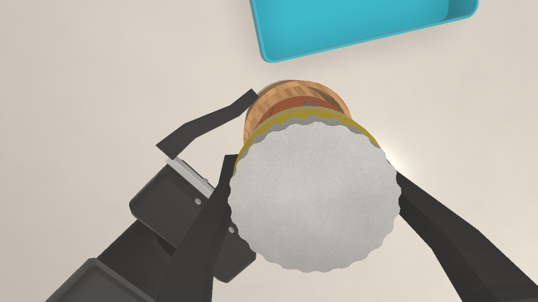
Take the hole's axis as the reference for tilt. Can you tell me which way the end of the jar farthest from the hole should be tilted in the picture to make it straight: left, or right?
Right
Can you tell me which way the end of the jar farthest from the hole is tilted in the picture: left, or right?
Left
